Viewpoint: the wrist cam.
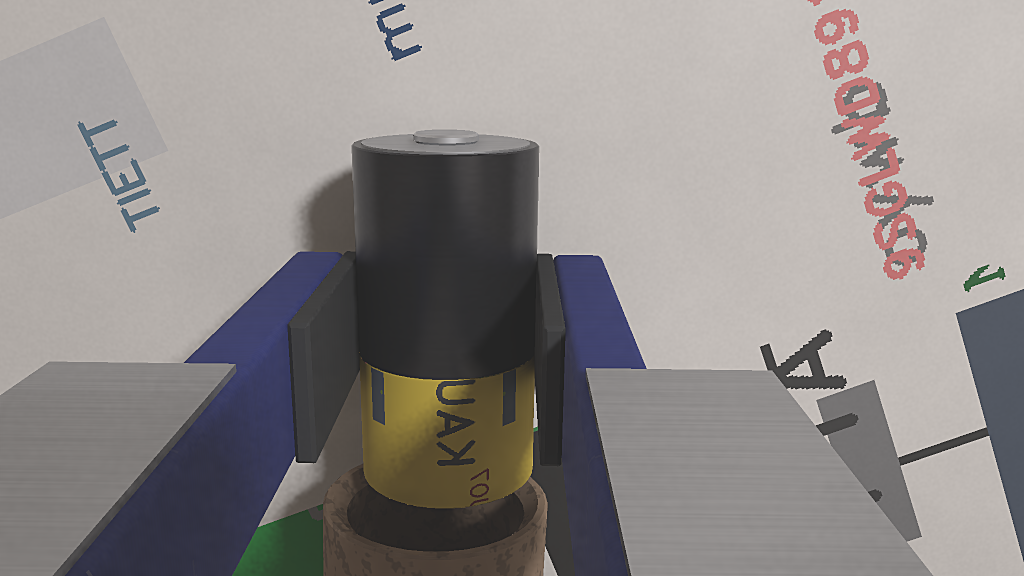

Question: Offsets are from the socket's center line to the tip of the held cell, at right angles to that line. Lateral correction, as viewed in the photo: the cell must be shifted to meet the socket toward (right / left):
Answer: Left
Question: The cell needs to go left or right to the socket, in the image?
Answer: Left
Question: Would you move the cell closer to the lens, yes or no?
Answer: Yes
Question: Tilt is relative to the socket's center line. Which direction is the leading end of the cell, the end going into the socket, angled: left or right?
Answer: right
